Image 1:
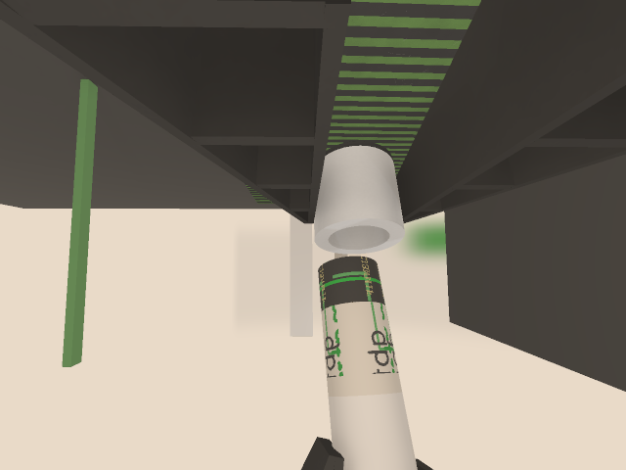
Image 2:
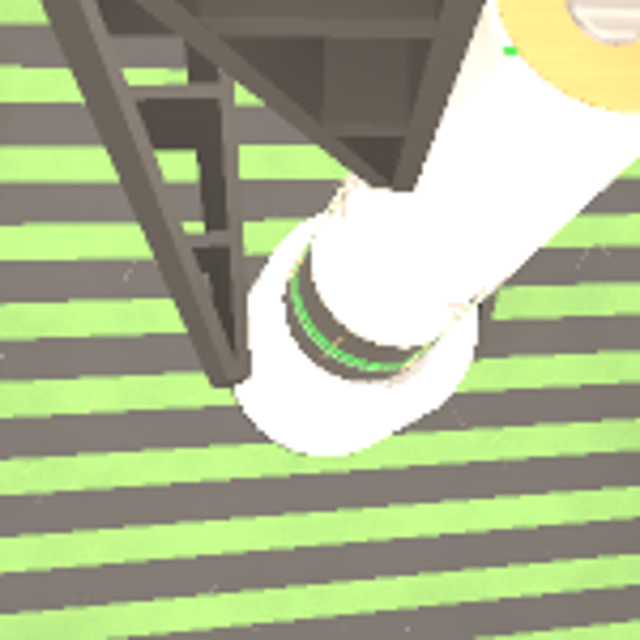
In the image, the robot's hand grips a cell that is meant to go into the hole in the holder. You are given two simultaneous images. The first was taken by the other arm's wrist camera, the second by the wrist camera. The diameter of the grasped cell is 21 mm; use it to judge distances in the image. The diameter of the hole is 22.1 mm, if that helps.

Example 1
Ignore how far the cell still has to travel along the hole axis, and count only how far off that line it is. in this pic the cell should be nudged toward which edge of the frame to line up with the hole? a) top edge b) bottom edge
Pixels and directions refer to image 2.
a
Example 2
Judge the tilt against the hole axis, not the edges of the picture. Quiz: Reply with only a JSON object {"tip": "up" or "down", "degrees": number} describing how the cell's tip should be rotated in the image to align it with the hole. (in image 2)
{"tip": "up", "degrees": 5}
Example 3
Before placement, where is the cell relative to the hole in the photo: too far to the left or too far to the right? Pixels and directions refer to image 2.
It's too far to the left.
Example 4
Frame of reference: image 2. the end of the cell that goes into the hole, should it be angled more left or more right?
right
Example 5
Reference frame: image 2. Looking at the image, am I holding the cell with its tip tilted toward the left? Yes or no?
Yes
